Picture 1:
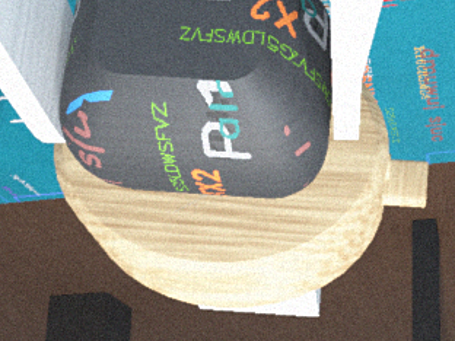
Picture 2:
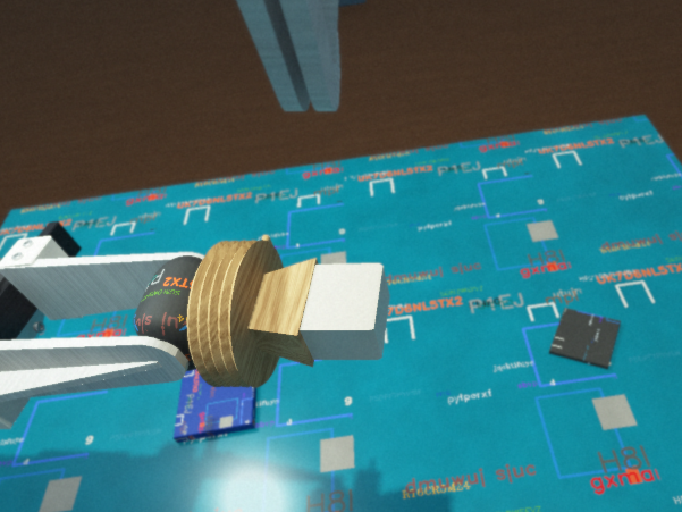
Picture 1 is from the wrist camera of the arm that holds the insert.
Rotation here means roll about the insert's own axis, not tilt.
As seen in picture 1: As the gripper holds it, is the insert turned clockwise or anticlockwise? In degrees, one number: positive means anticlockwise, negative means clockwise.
-5
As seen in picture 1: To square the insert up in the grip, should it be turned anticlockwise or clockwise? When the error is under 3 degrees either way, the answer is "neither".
Anticlockwise
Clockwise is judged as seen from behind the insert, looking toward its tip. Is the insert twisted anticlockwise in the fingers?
No
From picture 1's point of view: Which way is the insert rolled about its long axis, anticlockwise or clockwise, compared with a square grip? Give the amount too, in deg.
Clockwise, 5 degrees
